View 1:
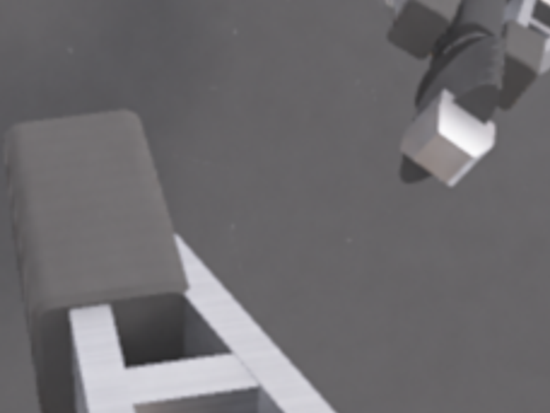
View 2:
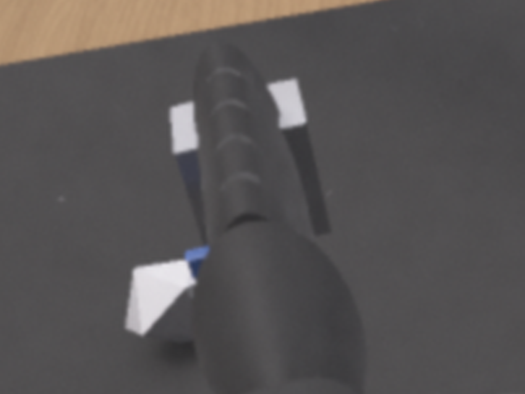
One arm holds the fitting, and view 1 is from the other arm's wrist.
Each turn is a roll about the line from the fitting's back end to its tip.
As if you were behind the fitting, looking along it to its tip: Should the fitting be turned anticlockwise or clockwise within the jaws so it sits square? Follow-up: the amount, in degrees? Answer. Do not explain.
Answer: 6° clockwise
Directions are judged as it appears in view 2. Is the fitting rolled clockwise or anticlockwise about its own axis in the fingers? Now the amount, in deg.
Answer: 6° anticlockwise
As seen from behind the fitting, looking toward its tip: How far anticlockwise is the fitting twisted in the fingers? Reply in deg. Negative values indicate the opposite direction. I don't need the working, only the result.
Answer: 6
